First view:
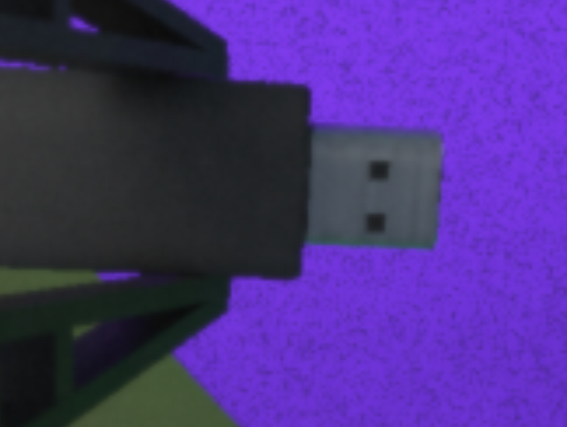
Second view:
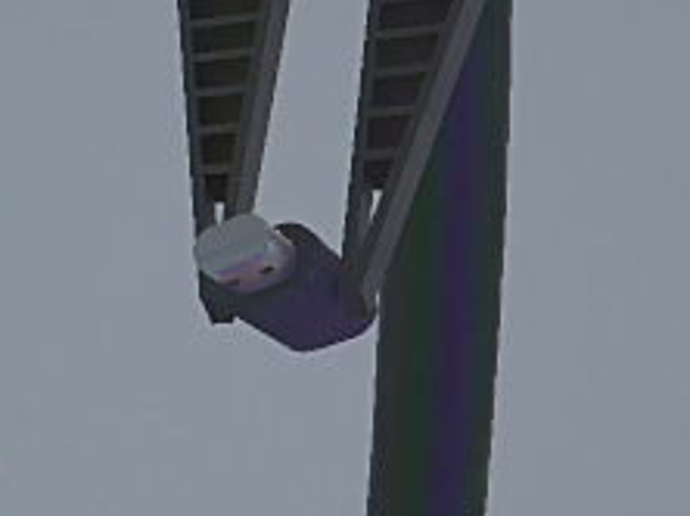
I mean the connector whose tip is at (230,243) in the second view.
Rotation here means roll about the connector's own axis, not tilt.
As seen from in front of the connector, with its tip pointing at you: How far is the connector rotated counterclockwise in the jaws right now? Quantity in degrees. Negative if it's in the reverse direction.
16
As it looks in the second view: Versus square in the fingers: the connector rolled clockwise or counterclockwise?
Counterclockwise
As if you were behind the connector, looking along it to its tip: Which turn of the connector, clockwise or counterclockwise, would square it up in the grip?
Counterclockwise
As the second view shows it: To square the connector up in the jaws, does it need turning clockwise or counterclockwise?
Clockwise
